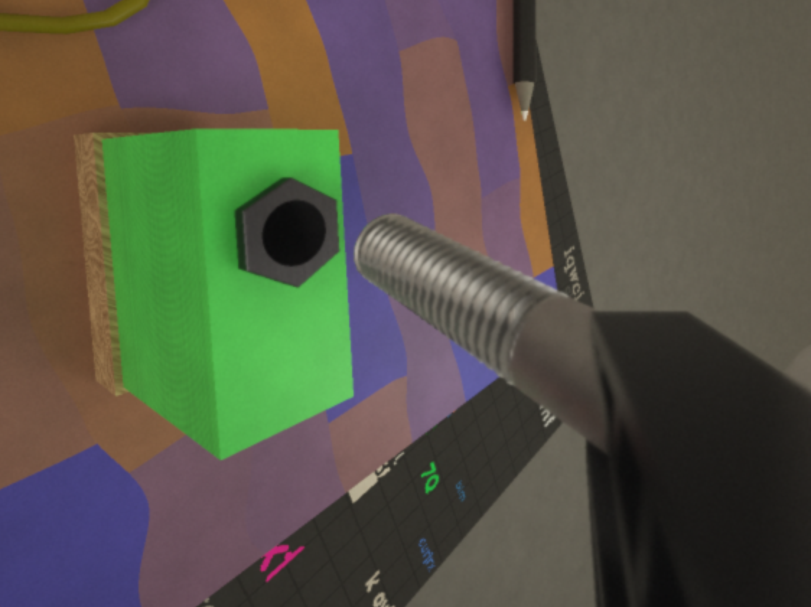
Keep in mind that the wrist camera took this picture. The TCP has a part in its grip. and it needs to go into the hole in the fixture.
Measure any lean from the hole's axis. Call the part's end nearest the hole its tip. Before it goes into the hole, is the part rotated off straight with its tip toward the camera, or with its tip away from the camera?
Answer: It's rotated with its tip away from the camera.
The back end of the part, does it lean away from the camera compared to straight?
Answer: No
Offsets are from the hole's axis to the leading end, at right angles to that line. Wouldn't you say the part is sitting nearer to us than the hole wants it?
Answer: No
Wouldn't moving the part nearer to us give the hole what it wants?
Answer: Yes
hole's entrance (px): (295, 233)
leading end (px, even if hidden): (386, 246)
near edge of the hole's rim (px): (263, 228)
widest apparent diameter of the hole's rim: 68 px
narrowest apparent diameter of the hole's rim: 61 px
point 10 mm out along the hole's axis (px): (312, 235)
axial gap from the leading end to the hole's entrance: 44.5 mm
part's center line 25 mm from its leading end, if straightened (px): (451, 256)
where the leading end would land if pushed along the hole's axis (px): (298, 234)
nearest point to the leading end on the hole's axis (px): (383, 245)
